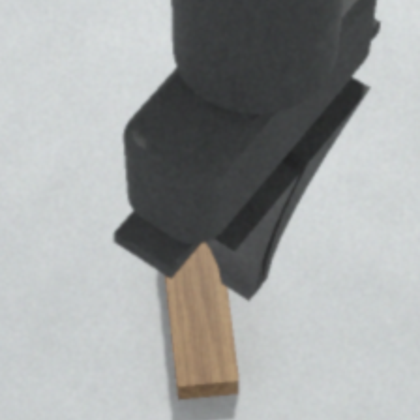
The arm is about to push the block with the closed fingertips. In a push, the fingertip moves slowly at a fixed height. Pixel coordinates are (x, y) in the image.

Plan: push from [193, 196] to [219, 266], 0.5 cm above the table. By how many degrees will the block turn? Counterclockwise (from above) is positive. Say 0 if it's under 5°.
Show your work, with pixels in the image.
In the image, it goes mostly down.
The center of mass is at [199, 316].
The push's line passes right of the center of mass.
Pushing down, right of the center of mass, turns it clockwise.
Answer: -13
